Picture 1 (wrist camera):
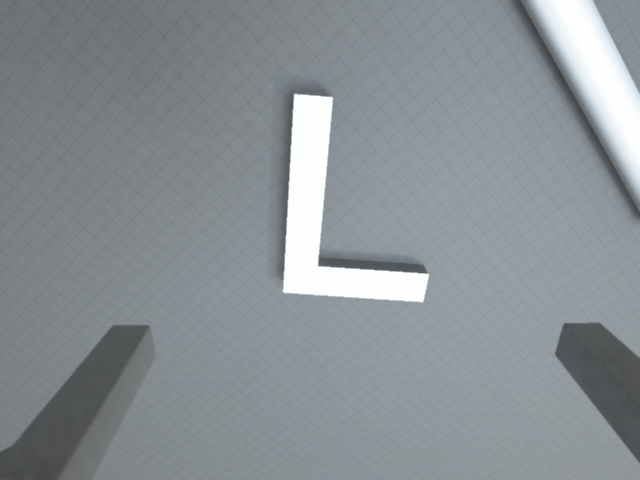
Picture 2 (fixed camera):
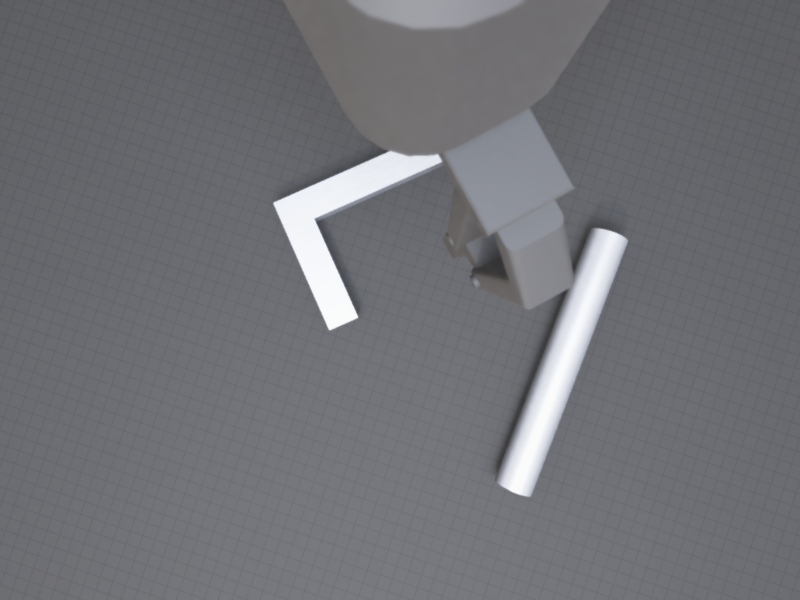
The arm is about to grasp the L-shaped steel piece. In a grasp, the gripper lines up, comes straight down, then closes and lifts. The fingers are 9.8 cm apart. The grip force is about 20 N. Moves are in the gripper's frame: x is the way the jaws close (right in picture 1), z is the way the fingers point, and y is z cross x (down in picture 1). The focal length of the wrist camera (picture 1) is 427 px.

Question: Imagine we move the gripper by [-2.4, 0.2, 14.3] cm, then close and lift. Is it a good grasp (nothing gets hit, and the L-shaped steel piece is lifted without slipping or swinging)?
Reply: Yes.

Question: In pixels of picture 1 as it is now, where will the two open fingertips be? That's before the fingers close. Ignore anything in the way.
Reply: [201, 181] and [380, 181]

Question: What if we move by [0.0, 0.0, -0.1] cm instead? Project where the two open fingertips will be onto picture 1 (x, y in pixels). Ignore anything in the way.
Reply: [152, 343] and [560, 341]

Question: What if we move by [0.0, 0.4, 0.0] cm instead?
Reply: [155, 354] and [555, 352]
